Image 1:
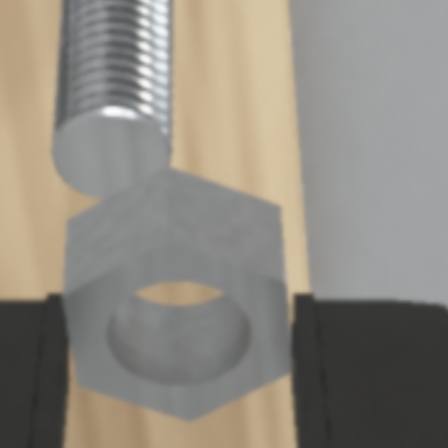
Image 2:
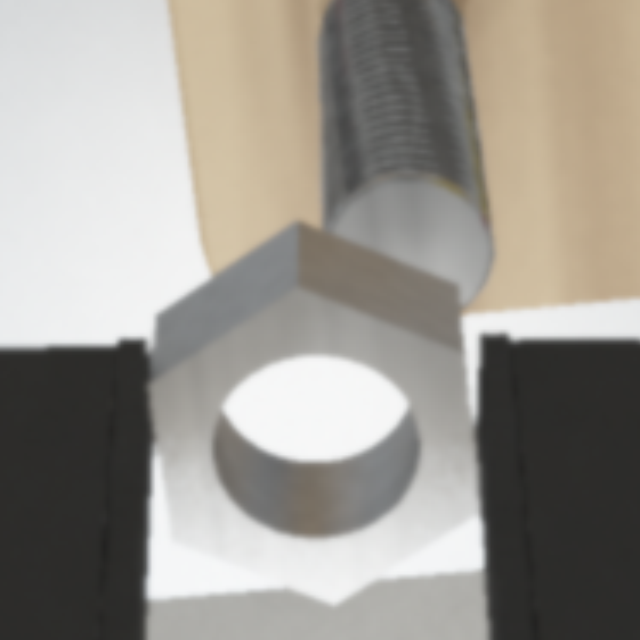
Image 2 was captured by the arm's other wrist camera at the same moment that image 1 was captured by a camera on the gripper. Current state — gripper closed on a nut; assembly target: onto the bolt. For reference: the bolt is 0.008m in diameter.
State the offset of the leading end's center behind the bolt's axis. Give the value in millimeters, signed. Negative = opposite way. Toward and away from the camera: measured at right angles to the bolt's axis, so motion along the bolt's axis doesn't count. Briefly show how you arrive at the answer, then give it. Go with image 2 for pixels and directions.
Image 2: leading end at [315, 373], bolt at [409, 254]
Image 1: leading end at [179, 254], bolt at [111, 157]
Let g be the gap along the axis, d the offset away from image 2's camera, and s the offset to the right in image 2
s ≈ -4.4 mm
In image 2 it looks 4.7 mm out along the axis: 0.42 g + 0.91 d + 0.03 s = 4.7
In image 1 it looks 5.7 mm out along the axis: 0.65 g - 0.76 d + 0.06 s = 5.7
Solving: g = 10.0 mm, d = 0.7 mm
Answer: 0.7
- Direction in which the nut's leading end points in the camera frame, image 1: [0.00, -0.63, 0.78]
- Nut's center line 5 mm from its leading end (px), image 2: [315, 429]
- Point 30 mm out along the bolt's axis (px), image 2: [437, 600]
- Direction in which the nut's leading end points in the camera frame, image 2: [0.02, -0.48, 0.88]
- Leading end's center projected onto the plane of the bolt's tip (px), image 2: [313, 273]
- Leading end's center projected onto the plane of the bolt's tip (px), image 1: [179, 147]
